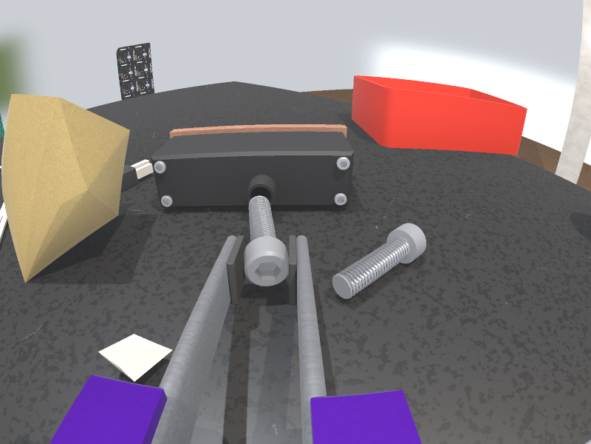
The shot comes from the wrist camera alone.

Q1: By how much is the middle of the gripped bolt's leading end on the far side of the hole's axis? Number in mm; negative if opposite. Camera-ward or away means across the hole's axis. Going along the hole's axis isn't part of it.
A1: 0
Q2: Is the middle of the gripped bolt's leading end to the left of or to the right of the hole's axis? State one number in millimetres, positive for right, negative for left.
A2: 0
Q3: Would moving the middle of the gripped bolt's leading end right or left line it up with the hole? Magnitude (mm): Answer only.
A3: 0 mm
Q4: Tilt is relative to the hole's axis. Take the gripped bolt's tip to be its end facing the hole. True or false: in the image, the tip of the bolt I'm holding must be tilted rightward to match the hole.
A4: True
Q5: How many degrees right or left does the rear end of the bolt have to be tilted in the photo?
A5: 8° left.
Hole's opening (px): (260, 196)
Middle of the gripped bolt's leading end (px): (259, 204)
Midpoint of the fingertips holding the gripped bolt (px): (267, 254)
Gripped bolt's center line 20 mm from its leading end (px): (262, 228)
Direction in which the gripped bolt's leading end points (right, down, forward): [-0.16, -0.51, 0.84]
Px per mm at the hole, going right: 2.1
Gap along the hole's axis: 8 mm
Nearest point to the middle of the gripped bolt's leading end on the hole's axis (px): (259, 204)
